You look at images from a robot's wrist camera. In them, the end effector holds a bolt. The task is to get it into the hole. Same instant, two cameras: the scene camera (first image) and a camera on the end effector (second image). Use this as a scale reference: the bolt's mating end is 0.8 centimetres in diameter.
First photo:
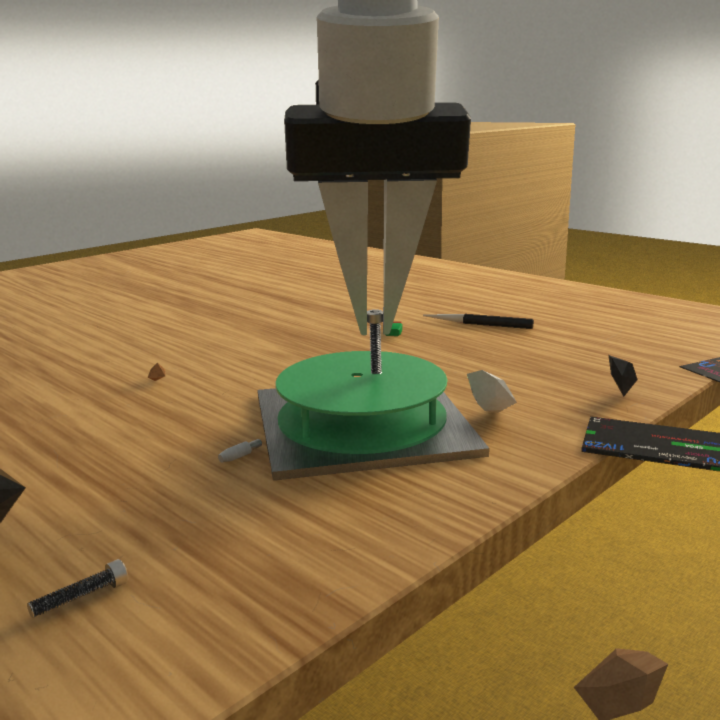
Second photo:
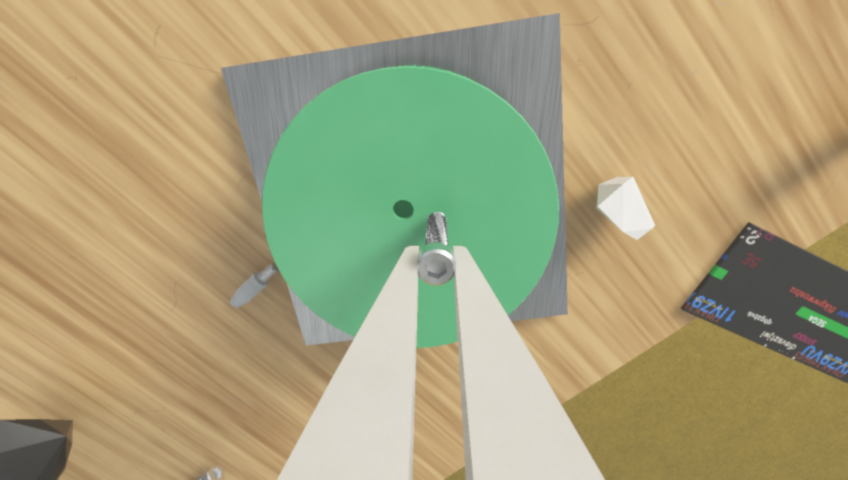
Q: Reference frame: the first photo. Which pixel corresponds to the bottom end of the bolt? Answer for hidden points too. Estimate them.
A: (376, 372)

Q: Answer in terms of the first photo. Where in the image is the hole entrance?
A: (356, 374)

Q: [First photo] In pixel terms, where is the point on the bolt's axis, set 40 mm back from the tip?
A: (374, 319)

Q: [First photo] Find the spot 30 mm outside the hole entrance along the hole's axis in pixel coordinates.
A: (355, 335)

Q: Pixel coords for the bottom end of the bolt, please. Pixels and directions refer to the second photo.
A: (436, 220)

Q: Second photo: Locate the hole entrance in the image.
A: (403, 210)

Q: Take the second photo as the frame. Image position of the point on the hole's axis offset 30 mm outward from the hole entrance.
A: (397, 237)

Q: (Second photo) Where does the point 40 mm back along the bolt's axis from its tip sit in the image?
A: (436, 261)

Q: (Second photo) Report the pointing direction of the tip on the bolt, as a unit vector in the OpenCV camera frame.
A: [0.02, -0.39, 0.92]

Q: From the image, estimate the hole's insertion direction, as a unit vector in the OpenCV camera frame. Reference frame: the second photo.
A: [0.01, -0.39, 0.92]

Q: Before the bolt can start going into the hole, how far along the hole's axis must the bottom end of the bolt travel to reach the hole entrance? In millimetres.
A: 2.3 mm

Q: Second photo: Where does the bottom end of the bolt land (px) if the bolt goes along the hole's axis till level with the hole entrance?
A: (436, 218)

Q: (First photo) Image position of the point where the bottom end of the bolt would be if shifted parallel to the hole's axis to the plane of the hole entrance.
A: (376, 375)

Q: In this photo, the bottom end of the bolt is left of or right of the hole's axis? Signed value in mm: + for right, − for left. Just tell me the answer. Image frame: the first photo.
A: 13.9

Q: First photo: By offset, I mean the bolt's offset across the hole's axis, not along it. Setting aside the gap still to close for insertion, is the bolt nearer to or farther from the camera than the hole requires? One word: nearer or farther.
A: nearer

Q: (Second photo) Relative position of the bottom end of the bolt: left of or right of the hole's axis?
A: Right

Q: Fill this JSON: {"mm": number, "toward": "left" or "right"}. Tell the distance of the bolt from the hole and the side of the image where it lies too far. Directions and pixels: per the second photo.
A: {"mm": 14.0, "toward": "right"}
